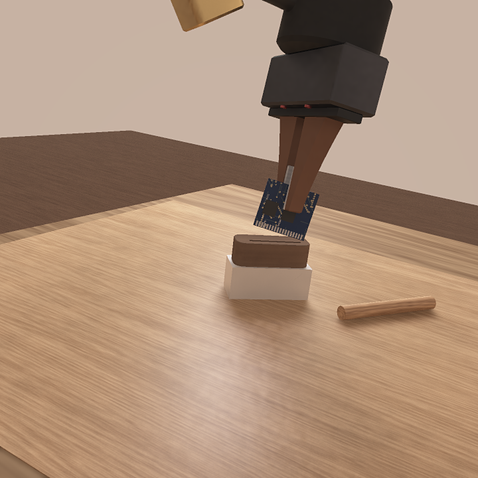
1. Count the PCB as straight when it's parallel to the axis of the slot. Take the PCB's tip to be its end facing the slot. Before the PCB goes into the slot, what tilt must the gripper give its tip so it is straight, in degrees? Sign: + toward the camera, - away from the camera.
-10°
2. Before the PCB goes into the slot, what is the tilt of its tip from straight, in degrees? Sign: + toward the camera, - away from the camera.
+10°
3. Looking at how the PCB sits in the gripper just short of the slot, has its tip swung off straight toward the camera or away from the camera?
Its tip has swung 10° toward the camera.
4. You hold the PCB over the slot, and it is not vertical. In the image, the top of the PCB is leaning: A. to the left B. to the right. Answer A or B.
B
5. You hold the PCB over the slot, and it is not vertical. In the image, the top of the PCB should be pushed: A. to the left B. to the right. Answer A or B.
A
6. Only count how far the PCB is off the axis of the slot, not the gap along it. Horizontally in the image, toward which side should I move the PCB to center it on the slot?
The left.
